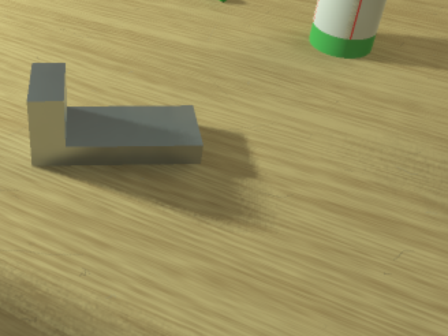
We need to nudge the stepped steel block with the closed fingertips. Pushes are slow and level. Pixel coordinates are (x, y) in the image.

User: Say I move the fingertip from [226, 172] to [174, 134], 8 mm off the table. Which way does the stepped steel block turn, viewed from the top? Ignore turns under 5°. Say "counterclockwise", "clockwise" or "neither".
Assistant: counterclockwise
